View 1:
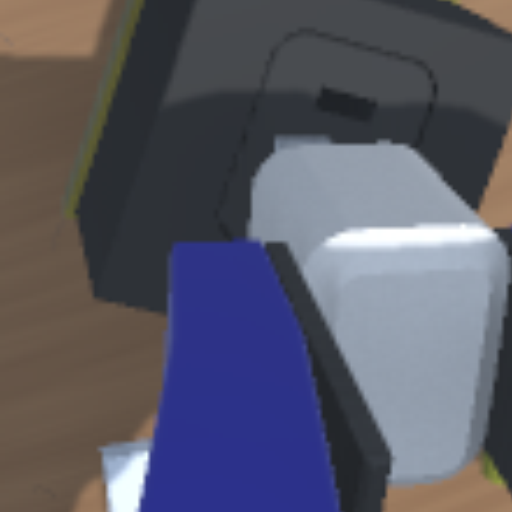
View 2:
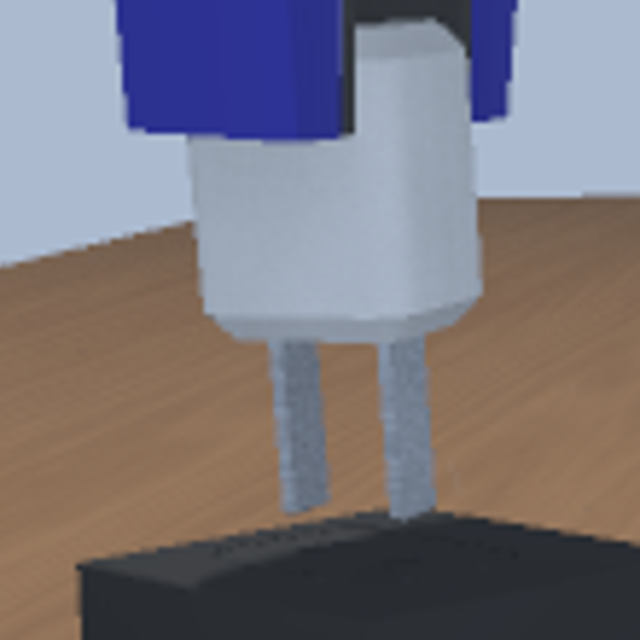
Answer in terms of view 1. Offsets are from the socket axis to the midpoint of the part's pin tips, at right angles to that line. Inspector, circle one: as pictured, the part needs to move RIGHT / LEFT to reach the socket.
Right
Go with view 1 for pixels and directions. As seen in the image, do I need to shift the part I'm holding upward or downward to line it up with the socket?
upward
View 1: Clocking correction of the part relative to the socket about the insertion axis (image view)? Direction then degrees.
CW 16 deg
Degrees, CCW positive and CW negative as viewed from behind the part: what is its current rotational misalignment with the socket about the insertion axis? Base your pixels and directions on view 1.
16°
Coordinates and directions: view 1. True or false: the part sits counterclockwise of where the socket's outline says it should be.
True.
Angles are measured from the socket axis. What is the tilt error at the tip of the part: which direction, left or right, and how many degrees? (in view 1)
Right, 3°
